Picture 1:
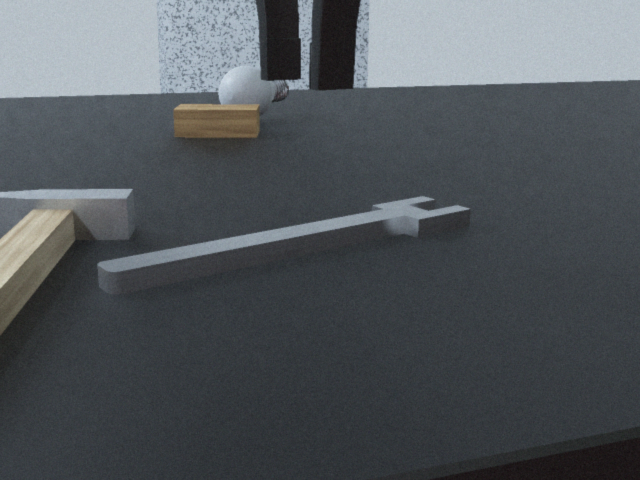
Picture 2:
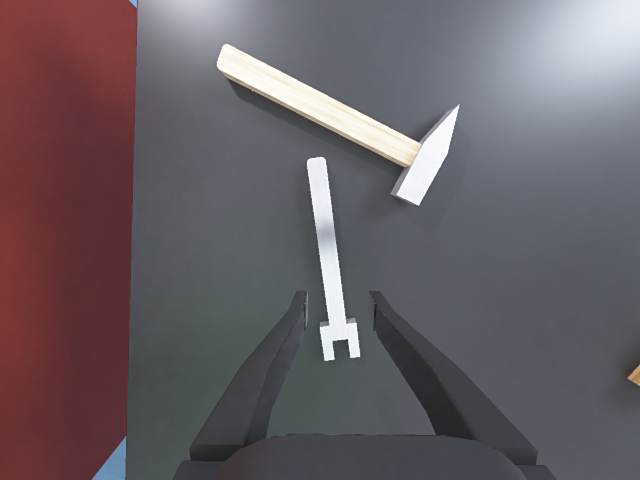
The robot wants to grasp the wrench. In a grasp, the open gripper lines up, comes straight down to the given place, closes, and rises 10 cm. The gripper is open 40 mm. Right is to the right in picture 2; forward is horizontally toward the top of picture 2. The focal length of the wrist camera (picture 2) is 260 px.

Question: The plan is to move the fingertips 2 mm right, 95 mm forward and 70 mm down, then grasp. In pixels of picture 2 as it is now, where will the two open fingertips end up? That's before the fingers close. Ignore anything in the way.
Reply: (314, 162) and (361, 162)

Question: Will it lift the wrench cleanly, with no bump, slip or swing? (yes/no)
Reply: no
